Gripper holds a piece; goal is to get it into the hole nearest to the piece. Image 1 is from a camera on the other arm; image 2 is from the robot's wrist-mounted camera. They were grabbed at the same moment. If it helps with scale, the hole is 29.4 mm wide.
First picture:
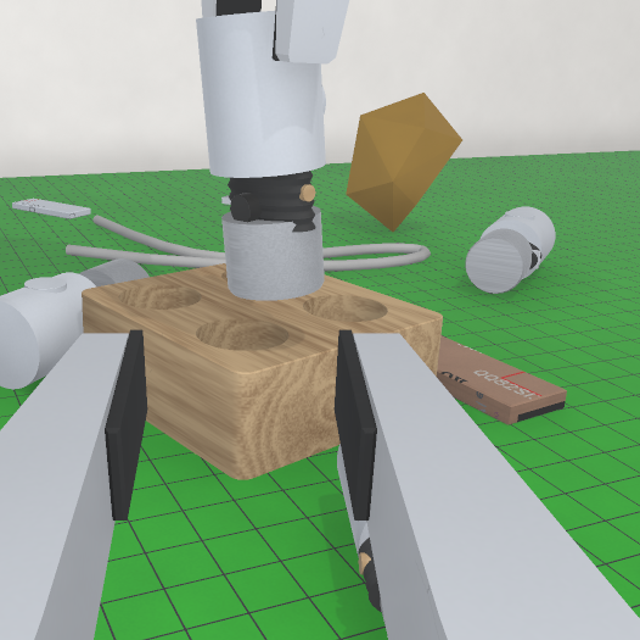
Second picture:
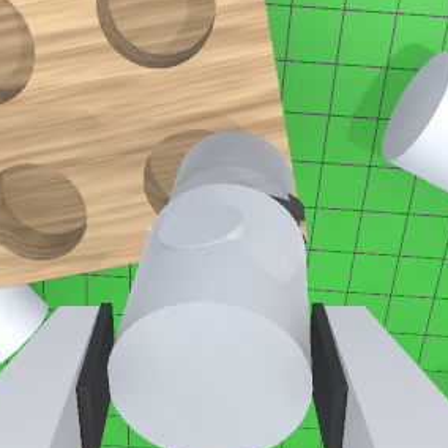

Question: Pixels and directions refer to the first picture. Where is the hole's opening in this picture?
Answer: [242, 333]
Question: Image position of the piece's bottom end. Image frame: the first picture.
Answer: [276, 286]
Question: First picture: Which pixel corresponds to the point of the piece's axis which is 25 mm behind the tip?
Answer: [270, 204]
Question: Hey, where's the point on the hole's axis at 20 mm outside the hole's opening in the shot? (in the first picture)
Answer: [243, 272]
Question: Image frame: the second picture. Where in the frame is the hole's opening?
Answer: [196, 182]
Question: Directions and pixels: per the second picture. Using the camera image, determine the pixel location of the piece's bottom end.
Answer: [234, 184]
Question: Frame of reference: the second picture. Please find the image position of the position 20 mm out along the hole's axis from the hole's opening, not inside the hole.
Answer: [193, 209]
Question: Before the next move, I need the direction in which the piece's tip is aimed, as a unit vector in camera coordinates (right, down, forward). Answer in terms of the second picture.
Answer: [0.08, -0.56, 0.83]
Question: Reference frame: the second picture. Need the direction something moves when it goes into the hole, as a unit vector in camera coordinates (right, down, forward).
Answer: [0.02, -0.48, 0.87]
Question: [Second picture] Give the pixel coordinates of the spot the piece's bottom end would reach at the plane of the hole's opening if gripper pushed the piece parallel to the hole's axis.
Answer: [234, 162]
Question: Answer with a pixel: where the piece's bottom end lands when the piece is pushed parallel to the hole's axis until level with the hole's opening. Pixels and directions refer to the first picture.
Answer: [274, 341]
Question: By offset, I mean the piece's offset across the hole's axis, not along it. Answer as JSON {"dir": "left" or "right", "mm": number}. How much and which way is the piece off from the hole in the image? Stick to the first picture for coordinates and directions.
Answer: {"dir": "right", "mm": 10}
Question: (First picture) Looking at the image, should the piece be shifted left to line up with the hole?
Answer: Yes
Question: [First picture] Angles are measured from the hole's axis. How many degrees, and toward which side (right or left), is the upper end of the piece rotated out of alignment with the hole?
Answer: 6° to the left
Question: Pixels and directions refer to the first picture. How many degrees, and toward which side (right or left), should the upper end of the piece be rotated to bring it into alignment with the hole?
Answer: 6° to the right
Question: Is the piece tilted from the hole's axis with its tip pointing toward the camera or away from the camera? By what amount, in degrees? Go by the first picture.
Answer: 1 deg toward
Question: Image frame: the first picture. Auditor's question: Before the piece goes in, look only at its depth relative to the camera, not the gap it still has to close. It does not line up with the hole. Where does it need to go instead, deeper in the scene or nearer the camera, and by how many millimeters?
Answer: Deeper in the scene, 6 mm
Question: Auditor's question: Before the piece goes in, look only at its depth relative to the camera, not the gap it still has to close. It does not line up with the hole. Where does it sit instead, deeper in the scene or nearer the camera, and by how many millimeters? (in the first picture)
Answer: Nearer the camera, 6 mm
